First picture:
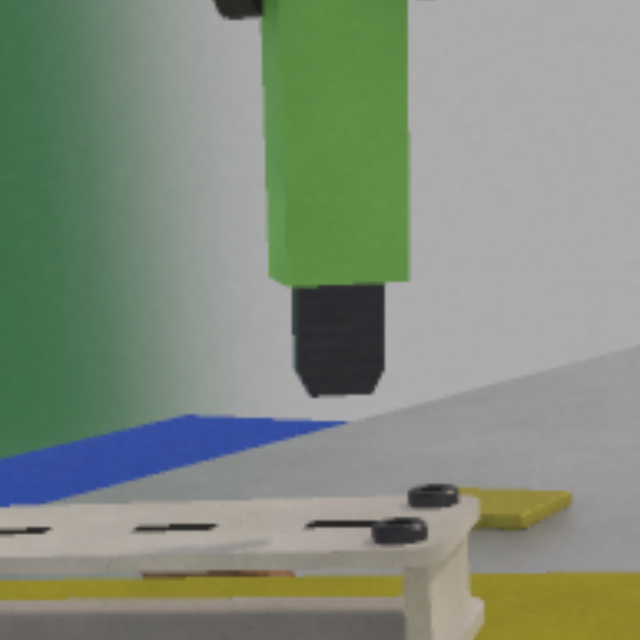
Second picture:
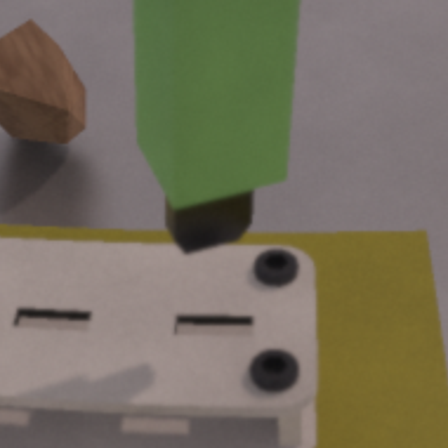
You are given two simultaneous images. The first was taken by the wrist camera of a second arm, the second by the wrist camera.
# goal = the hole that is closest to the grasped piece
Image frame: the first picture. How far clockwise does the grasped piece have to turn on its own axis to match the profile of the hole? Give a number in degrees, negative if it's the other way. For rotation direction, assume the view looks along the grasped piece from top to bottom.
26
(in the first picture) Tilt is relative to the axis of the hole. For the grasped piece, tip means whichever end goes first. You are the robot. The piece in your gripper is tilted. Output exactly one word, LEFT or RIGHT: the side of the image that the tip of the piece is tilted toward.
LEFT
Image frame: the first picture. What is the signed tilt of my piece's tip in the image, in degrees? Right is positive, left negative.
-3°
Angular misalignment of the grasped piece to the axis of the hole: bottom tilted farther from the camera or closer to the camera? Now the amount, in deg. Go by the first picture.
farther, 2°
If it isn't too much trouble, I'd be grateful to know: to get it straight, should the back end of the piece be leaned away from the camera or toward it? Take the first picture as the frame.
Away
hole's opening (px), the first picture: (349, 523)
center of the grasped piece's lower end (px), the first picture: (339, 394)
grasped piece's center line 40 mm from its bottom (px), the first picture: (332, 30)
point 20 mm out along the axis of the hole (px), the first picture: (336, 355)
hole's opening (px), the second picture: (214, 325)
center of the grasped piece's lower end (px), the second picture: (208, 241)
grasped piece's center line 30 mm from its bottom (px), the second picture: (212, 43)
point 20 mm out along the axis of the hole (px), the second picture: (206, 216)
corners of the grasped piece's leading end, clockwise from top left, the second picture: (178, 242), (231, 228), (238, 240), (185, 255)
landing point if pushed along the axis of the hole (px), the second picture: (214, 324)
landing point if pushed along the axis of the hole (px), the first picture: (349, 523)
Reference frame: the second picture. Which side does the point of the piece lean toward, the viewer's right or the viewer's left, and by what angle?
The viewer's left, 3°
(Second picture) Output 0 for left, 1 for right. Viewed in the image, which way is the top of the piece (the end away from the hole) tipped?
1
